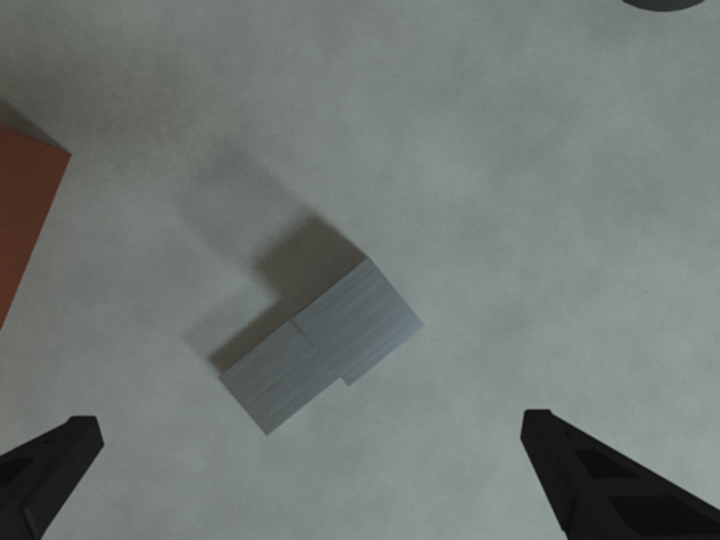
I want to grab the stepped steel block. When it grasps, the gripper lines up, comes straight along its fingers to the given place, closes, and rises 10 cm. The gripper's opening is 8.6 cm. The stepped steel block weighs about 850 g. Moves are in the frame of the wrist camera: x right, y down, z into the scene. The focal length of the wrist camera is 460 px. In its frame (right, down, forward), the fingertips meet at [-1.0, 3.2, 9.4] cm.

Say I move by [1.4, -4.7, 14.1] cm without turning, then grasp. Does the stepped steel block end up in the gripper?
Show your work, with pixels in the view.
Open fingertips: [284, 242] and [452, 240]
Their height above the table: 1.2 cm
Way in: clear.
The fingers overlap it by 3.6 cm from their tips.
They meet a corner or a slope.
That's too steep for friction to hold.
Answer: No
